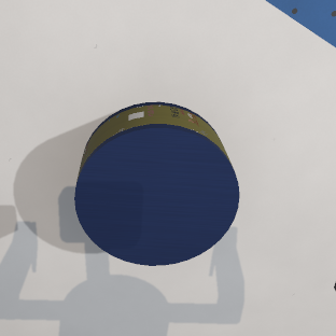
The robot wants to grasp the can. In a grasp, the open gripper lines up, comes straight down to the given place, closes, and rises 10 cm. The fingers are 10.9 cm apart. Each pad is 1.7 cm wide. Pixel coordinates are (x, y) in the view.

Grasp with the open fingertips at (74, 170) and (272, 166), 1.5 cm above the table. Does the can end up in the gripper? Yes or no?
Yes
